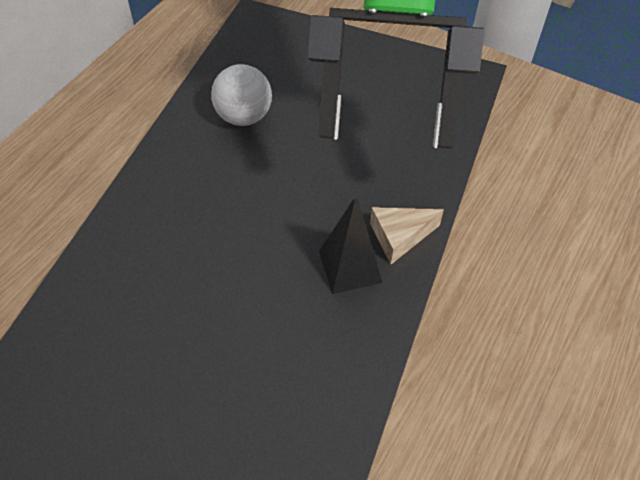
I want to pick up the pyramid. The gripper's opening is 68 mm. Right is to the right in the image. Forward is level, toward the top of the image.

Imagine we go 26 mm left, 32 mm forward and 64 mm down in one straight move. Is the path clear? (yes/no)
yes
